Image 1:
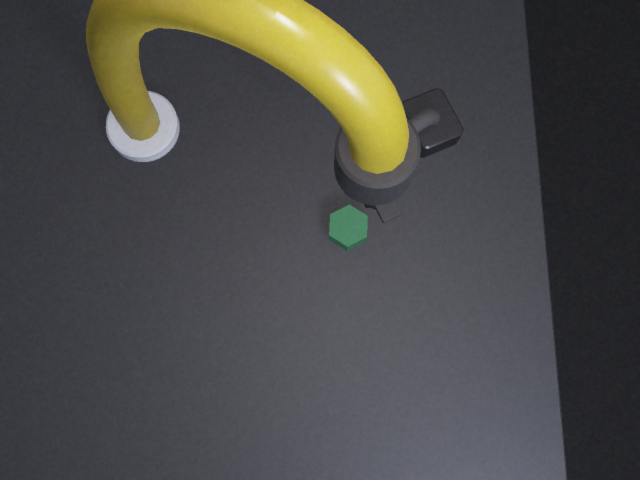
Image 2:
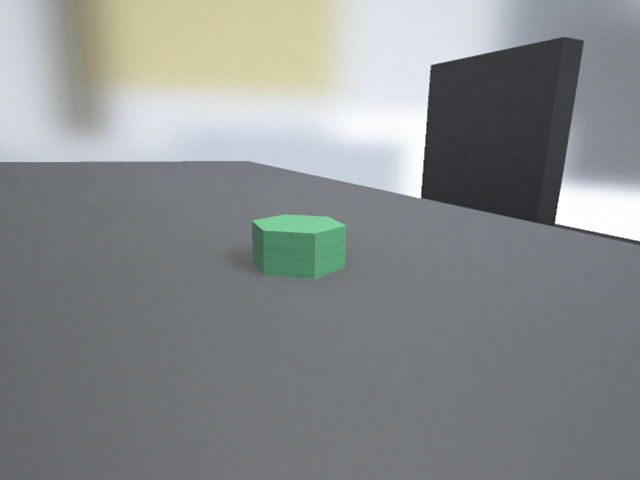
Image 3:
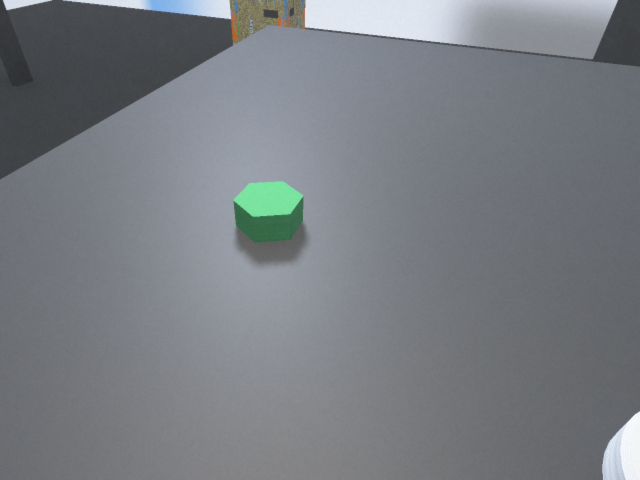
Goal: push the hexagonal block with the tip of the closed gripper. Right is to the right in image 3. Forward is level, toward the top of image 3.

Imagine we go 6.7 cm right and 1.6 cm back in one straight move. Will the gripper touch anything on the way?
No
